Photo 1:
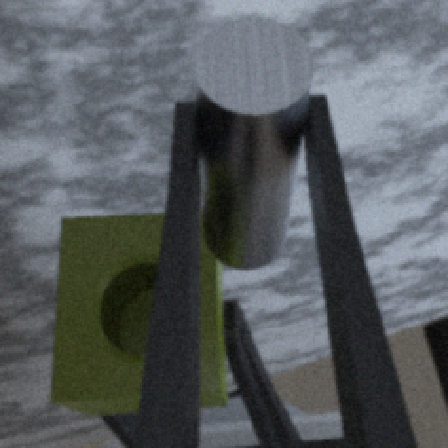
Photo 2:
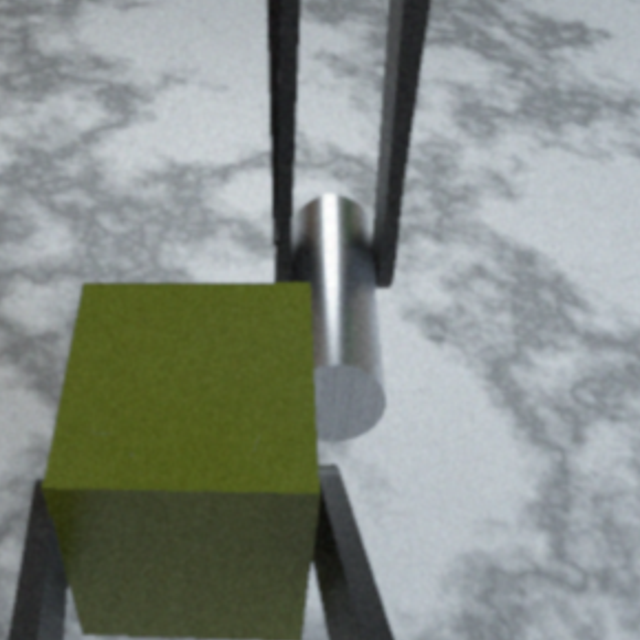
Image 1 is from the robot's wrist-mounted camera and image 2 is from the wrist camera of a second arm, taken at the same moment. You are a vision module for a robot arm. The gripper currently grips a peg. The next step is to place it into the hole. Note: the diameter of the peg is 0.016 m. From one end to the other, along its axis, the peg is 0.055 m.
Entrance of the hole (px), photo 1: (144, 306)
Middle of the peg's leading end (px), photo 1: (245, 230)
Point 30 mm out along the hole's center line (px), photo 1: (118, 269)
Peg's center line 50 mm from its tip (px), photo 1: (253, 84)
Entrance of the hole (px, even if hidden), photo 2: (208, 365)
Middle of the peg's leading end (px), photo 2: (334, 404)
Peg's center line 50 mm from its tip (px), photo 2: (330, 243)
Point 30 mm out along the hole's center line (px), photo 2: (215, 239)
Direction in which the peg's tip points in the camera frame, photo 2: [-0.11, 0.69, -0.71]
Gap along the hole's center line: 3.9 mm
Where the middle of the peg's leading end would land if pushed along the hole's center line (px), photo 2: (336, 422)
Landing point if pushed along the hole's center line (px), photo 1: (245, 235)

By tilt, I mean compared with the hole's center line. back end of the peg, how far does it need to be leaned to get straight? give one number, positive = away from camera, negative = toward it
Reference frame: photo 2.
-7°

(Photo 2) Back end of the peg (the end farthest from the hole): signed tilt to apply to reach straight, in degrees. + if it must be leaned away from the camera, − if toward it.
-7°

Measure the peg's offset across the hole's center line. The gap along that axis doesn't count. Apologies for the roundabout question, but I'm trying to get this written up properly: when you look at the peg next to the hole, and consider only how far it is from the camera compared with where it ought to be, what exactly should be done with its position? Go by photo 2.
Move it closer to the camera

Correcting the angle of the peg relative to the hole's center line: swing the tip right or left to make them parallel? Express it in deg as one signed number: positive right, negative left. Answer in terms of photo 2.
+2

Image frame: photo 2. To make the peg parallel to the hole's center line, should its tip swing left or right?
Right

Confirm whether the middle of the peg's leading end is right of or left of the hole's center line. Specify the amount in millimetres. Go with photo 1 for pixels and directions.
Right, 19.0 mm
